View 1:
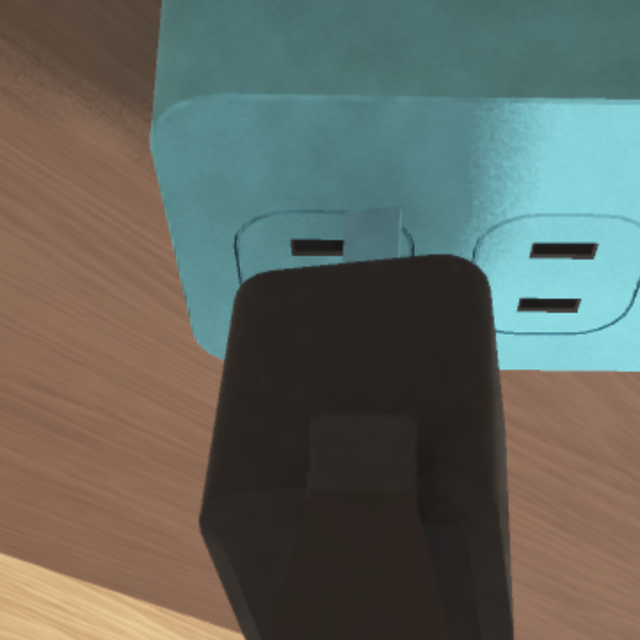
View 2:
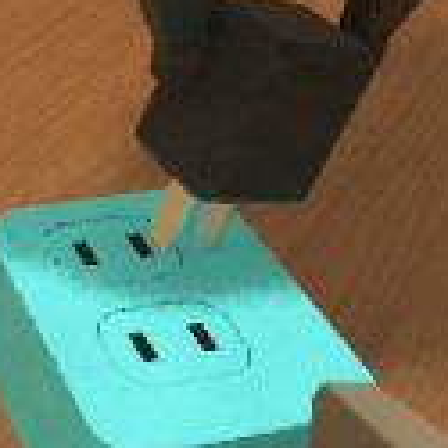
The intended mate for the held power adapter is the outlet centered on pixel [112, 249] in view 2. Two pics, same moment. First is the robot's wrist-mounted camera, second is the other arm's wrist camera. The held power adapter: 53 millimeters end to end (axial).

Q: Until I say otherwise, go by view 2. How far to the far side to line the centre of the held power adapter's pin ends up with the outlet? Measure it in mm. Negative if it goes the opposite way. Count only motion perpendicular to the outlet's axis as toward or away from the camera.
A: 0.3

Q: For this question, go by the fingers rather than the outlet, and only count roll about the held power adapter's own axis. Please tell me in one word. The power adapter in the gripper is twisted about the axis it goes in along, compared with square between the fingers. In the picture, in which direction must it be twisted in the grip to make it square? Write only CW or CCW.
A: CW

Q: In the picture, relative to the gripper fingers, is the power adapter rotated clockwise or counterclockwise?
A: It's rotated counterclockwise.

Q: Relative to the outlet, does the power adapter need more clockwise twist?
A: Yes.

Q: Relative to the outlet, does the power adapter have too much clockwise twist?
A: No.

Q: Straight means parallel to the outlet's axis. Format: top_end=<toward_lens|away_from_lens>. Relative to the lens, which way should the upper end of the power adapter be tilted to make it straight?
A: top_end=toward_lens

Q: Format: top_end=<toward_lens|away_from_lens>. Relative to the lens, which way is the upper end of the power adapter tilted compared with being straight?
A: top_end=away_from_lens
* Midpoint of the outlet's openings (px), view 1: (325, 276)
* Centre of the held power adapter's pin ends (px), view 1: (382, 255)
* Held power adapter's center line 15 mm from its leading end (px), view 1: (377, 340)
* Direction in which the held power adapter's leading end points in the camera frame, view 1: [0.04, -0.78, 0.62]
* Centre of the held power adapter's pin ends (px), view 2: (179, 245)
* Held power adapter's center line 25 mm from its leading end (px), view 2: (229, 144)
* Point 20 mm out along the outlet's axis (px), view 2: (125, 172)
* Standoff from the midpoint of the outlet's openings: 4.5 mm
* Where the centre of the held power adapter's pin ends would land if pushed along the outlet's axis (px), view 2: (176, 262)
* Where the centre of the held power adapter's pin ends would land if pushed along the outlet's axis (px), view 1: (382, 223)

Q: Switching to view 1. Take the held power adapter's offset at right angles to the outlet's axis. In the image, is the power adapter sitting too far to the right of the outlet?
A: Yes

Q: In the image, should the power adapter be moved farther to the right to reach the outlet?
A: No
